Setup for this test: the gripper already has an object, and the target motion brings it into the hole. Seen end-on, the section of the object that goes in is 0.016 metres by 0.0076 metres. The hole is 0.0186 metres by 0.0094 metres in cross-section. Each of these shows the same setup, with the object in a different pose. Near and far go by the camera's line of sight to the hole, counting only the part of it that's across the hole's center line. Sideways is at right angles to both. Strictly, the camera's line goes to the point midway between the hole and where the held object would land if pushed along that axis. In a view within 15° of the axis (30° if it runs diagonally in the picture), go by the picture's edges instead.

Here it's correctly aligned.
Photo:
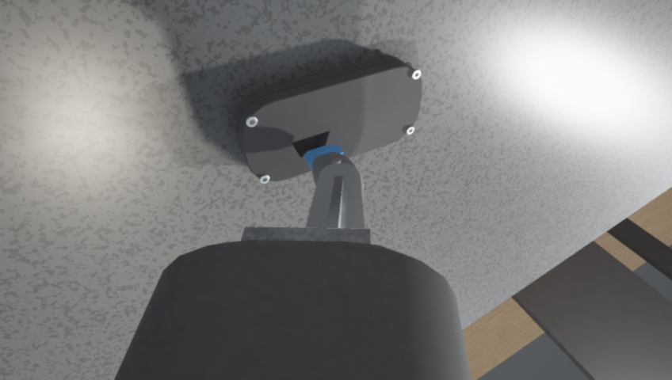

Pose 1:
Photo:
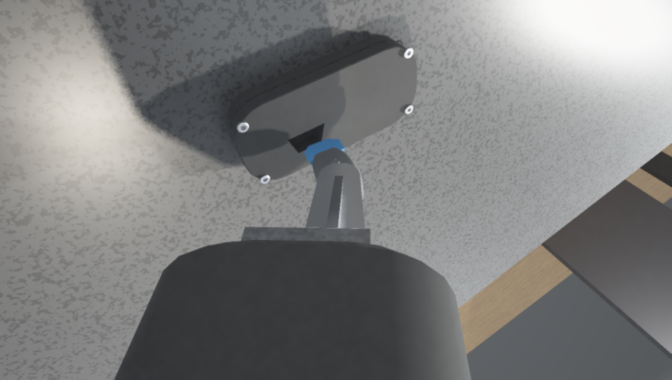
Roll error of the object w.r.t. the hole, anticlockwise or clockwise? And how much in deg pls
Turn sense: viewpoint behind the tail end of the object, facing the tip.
1° clockwise
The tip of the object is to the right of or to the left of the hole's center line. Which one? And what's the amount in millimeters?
2.2 mm right
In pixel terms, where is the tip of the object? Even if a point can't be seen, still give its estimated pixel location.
[319, 145]

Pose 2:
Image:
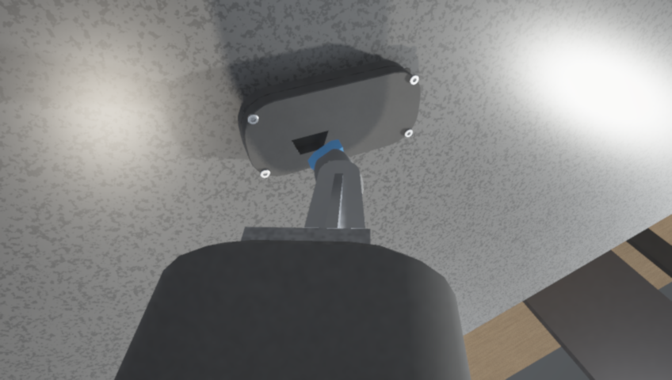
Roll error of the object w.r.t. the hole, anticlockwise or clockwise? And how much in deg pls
28° anticlockwise
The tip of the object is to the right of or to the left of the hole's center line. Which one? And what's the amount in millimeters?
3.8 mm right
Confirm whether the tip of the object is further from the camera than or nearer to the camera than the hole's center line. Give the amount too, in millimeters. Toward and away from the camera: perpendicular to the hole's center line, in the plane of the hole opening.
4.4 mm nearer
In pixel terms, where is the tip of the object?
[324, 149]
